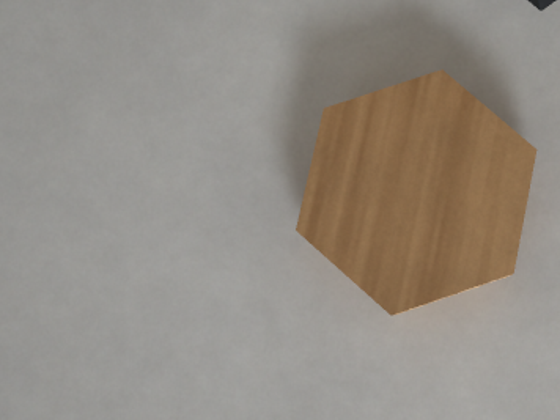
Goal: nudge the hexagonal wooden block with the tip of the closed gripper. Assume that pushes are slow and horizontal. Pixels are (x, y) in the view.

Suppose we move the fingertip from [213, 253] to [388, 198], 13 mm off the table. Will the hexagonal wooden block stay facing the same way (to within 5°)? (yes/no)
yes
